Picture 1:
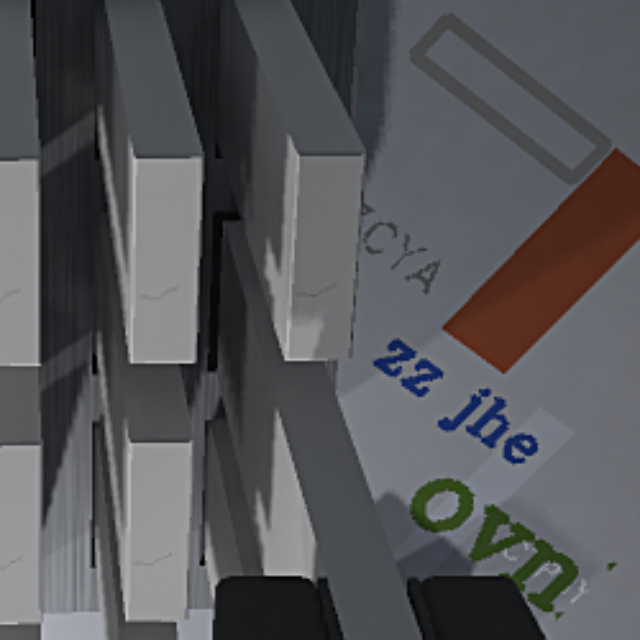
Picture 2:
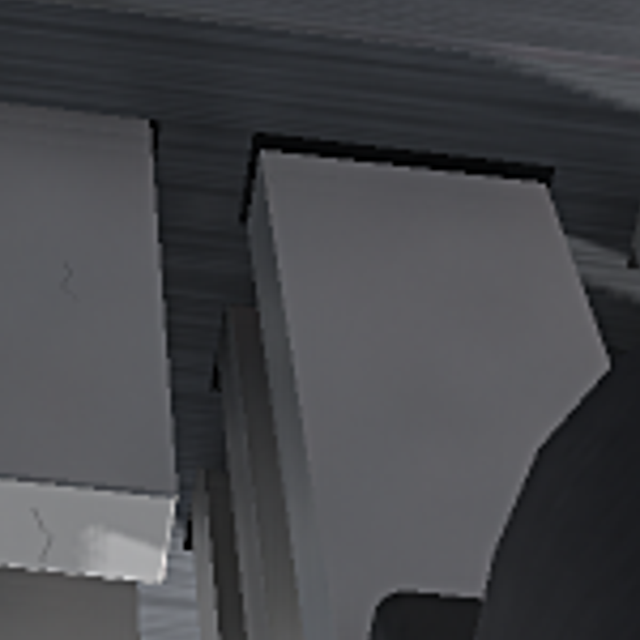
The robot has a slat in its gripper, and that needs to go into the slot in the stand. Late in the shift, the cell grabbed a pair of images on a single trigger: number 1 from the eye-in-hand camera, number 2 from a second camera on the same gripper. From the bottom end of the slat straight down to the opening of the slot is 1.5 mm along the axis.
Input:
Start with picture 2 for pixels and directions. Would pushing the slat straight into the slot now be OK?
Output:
Yes. It's lined up and straight, so push it straight in.
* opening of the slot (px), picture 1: (240, 292)
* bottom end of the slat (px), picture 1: (244, 297)
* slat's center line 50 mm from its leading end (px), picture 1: (333, 605)
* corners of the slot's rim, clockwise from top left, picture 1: (213, 210), (275, 209), (267, 371), (207, 372)
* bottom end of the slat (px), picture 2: (395, 202)
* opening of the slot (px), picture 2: (396, 195)
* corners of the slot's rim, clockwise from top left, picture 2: (253, 131), (555, 167), (536, 257), (238, 223)
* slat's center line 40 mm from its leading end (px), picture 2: (486, 570)
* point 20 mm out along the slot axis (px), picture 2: (435, 356)
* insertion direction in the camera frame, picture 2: [0.01, -0.36, 0.93]
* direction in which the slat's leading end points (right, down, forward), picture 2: [0.01, -0.36, 0.93]
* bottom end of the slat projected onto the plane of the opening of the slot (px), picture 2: (392, 191)
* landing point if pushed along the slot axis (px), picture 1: (242, 290)

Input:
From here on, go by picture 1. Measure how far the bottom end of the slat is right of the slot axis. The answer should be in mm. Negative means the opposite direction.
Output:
0.3

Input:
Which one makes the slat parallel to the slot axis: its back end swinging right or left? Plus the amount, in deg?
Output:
0°
